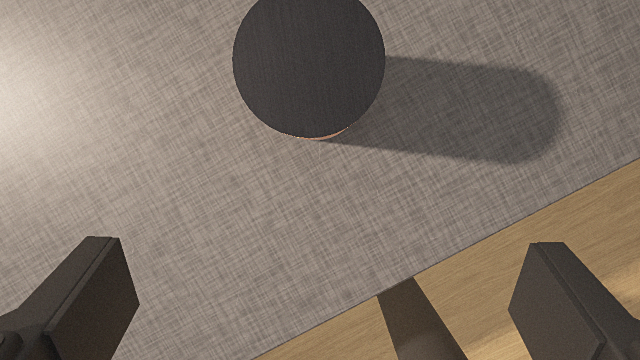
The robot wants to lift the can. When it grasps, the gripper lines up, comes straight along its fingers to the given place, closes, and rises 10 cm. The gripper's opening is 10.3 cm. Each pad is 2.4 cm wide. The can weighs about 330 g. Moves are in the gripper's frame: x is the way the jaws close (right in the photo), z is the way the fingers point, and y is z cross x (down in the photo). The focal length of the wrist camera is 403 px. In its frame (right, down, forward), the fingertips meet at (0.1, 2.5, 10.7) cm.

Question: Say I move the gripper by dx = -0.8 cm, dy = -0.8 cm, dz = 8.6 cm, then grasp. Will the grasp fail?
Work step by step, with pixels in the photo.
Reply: Open fingertips: (191, 123) and (424, 125)
Their height above the table: 12.0 cm
Way in: clear.
The fingers overlap it by 0.4 cm from their tips.
They meet a corner or a slope.
That's too steep for friction to hold.
Answer: Yes

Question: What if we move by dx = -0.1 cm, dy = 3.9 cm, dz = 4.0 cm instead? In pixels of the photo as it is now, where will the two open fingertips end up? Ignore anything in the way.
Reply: (194, 275) and (450, 278)
